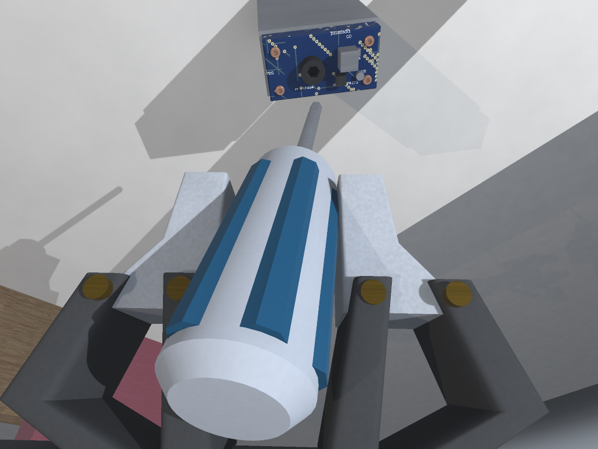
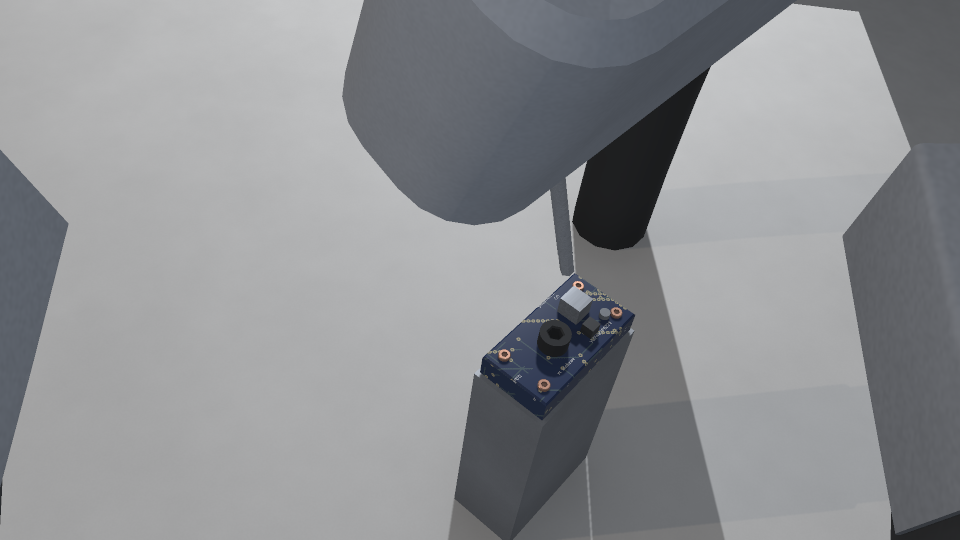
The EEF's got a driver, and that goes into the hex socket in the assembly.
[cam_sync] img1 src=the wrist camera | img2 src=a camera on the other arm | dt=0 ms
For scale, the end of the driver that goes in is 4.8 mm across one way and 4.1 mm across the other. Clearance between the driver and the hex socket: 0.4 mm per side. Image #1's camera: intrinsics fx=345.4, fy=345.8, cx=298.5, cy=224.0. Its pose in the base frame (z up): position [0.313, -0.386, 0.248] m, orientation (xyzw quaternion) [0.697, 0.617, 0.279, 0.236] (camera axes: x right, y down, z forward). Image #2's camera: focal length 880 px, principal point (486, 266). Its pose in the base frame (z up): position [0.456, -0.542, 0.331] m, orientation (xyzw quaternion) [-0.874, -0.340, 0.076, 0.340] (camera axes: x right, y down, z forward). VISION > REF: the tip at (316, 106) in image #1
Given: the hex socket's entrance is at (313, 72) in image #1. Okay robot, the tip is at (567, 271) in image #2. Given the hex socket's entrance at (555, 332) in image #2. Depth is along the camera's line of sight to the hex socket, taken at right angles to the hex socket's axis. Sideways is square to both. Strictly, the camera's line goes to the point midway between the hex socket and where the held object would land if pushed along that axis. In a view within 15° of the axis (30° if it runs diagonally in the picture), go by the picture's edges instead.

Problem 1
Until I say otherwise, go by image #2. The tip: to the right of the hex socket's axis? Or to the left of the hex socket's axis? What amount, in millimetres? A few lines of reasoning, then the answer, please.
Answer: Tip at (567, 271), hex socket at (555, 332)
Gap along the axis ≈ 37.5 mm
Pushed straight in, it lands at (549, 338)
Its miss has a component of 4.7 px to the left
Scale that way ≈ 2.82 px/mm
Offset = 4.7 / 2.82 = 1.7 mm
Answer: Left, 1.7 mm
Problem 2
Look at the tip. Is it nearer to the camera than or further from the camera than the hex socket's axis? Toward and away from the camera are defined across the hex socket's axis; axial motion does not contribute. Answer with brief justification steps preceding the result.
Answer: Image #2: tip at (567, 271), hex socket at (555, 332)
Image #1: tip at (316, 106), hex socket at (313, 72)
Let g be the gap along the axis, d the offset away from image #2's camera, and s the offset to the right in image #2
s ≈ -1.7 mm
In image #2 it looks 20.2 mm out along the axis: 0.61 g + 0.79 d = 20.2
In image #1 it looks -3.4 mm across the axis (right is positive): 0.99 d + 0.15 s = -3.4
Solving: g = 37.2 mm, d = -3.2 mm
Answer: Nearer
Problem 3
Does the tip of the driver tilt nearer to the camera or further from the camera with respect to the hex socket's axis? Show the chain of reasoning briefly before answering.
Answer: Tip at (567, 271)
30 mm back along its center line: (561, 213)
If it were straight, that would be at (584, 206)
The difference has a component of 10.4 px nearer to the camera
At about 2.38 px/mm, that's 10.4 / 2.38 = 4.4 mm
Its tail end leans asin(4.4 / 30) = 8° that way, so its tip points further from the camera
Answer: Further
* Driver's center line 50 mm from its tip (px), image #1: (299, 164)
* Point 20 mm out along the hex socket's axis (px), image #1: (319, 89)
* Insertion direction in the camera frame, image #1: [-0.10, -0.67, 0.73]
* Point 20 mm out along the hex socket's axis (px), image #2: (565, 298)
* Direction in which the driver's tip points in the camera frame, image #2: [0.14, 0.57, 0.81]
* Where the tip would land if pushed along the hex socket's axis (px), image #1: (305, 73)
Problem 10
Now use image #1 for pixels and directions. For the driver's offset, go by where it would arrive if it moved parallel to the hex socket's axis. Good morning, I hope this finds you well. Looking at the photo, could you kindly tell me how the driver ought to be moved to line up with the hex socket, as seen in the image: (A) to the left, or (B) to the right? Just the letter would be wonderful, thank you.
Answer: B
